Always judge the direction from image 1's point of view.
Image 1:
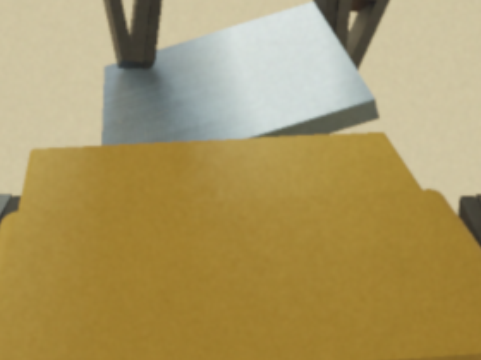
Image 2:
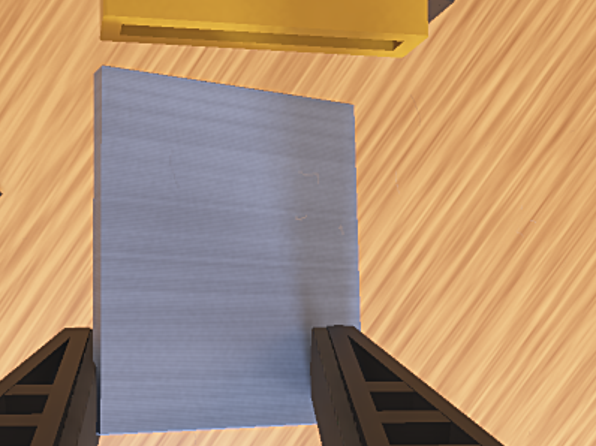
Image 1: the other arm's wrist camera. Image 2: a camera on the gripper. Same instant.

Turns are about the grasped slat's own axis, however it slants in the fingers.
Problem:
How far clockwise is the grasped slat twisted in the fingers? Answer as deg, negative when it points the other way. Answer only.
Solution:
-26
